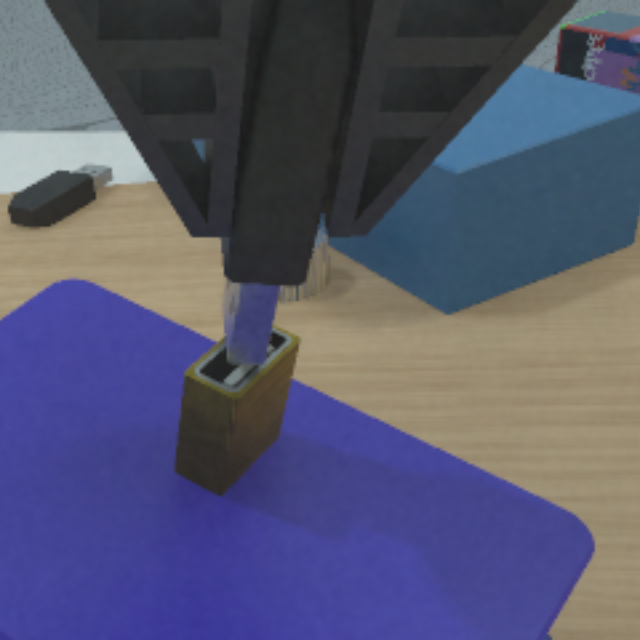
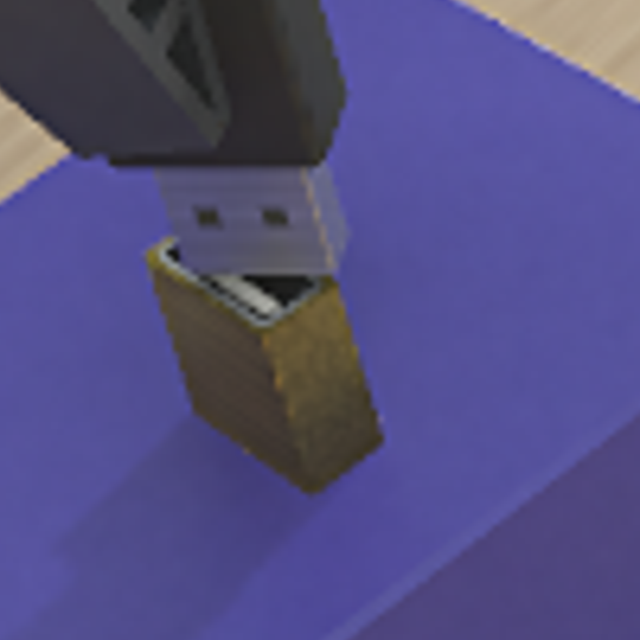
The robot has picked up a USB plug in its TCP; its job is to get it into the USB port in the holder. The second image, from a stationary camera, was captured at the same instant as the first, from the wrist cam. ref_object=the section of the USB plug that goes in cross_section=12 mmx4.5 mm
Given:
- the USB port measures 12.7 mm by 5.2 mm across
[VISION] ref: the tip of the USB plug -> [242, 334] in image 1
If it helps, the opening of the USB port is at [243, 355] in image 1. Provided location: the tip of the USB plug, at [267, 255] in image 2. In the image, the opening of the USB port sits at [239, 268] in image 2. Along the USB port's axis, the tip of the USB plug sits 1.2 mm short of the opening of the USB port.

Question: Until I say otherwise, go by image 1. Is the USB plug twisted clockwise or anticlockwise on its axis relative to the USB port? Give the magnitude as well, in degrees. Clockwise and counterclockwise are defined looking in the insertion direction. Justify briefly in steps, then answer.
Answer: Across its tip, its midline runs from [224, 333] to [260, 335]
Matched to the USB port, that would run from [227, 326] to [258, 341]
So it's rolled about 36° anticlockwise
So: Anticlockwise, 36°
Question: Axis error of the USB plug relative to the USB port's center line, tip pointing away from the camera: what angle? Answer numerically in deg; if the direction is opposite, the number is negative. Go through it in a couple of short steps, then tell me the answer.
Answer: If it were straight, the USB plug would be seen about 55° from end-on
It's seen about 55° from end-on
Its back end leans 55 - 55 = 0°
So: 0
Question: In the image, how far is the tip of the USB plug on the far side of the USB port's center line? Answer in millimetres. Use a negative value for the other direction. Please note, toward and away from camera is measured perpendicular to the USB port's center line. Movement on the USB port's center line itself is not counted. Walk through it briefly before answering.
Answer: Image 1: tip at [242, 334], USB port at [243, 355]
Image 2: tip at [267, 255], USB port at [239, 268]
Let g be the gap along the axis, d the offset away from image 1's camera, and s the offset to the right in image 1
s ≈ -0.6 mm
In image 1 it looks 2.4 mm out along the axis: 0.8 g + 0.59 d = 2.4
In image 2 it looks 0.3 mm out along the axis: 0.78 g - 0.37 d - 0.51 s = 0.3
Solving: g = 1.2 mm, d = 2.5 mm
So: +2.5
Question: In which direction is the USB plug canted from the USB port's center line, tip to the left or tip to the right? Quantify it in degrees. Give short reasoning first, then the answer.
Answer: Tip at [242, 334]
30 mm back along its center line: [289, 70]
If it were straight, that would be at [285, 70]
The difference has a component of 4.3 px to the right
At about 10.4 px/mm, that's 4.3 / 10.4 = 0.4 mm
Its back end leans asin(0.4 / 30) = 1° that way, so its tip points to the left
So: Left, 1°
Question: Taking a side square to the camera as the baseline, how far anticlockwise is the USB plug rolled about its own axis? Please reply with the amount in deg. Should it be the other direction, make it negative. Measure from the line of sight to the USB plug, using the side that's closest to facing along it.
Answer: +10
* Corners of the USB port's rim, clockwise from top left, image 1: [197, 372], [253, 322], [288, 339], [233, 390]
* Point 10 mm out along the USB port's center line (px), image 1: [256, 281]
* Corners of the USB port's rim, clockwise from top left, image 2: [162, 253], [214, 216], [317, 284], [265, 322]
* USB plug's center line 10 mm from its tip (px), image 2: [235, 153]
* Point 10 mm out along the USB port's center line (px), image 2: [207, 166]
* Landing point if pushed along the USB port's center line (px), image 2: [271, 267]
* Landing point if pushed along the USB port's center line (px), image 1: [241, 342]
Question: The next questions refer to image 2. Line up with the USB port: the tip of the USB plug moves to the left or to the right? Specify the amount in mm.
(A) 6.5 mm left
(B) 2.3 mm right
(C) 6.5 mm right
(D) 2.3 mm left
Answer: D
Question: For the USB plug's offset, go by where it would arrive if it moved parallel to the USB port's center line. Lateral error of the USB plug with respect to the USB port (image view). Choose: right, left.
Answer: Right
